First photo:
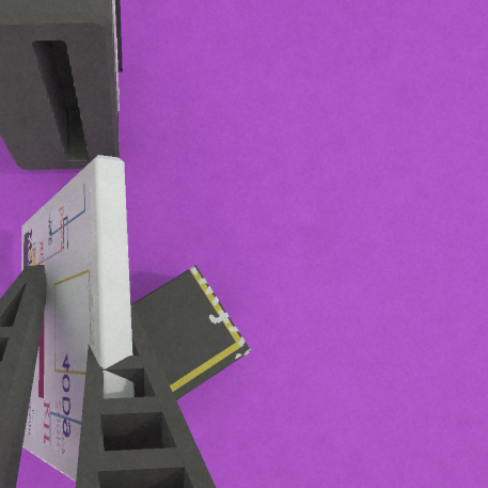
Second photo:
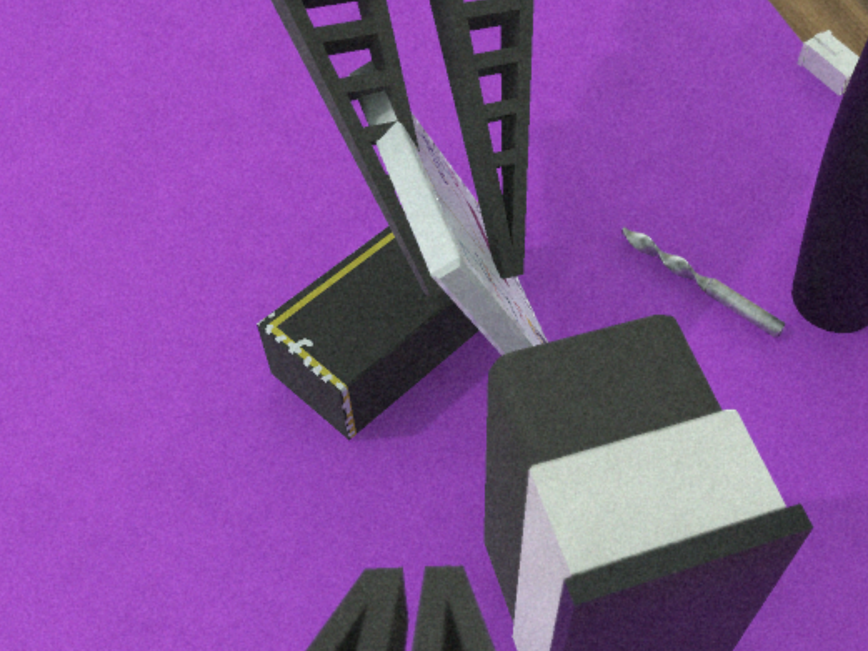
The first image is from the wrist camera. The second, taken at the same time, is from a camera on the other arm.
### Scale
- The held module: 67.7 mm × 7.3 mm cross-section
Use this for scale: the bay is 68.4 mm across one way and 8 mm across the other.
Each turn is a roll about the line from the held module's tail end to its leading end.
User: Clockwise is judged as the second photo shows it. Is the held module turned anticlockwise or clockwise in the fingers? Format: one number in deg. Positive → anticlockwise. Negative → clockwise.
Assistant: 25.4
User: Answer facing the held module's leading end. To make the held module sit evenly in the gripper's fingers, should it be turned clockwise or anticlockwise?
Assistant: clockwise
